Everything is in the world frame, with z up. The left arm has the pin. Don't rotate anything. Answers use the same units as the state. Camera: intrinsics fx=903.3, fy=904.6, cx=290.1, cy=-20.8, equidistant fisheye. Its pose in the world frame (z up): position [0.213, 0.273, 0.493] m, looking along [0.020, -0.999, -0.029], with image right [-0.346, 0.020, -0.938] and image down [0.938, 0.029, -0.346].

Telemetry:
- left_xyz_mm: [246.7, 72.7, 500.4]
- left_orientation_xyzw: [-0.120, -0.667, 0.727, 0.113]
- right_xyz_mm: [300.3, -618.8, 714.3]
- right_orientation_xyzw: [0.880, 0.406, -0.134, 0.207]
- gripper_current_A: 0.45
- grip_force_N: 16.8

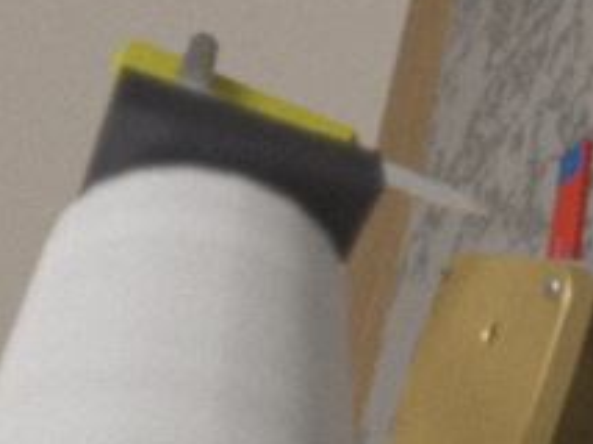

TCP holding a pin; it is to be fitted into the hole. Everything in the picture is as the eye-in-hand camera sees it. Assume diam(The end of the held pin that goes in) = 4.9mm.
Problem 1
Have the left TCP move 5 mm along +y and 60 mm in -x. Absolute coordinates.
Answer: [186.7, 77.7, 500.4]
